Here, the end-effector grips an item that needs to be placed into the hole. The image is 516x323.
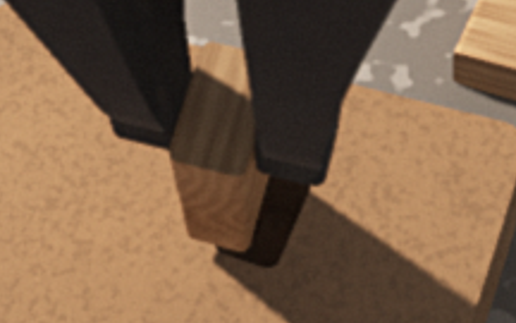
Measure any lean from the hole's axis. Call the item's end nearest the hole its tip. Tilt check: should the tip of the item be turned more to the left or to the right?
right
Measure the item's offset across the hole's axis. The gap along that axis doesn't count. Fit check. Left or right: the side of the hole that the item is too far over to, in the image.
Left
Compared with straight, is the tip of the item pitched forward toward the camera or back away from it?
The tip is pitched back away from the camera.
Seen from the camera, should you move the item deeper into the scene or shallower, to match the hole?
Shallower
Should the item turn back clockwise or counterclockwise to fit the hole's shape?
clockwise
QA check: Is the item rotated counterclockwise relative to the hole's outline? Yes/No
Yes
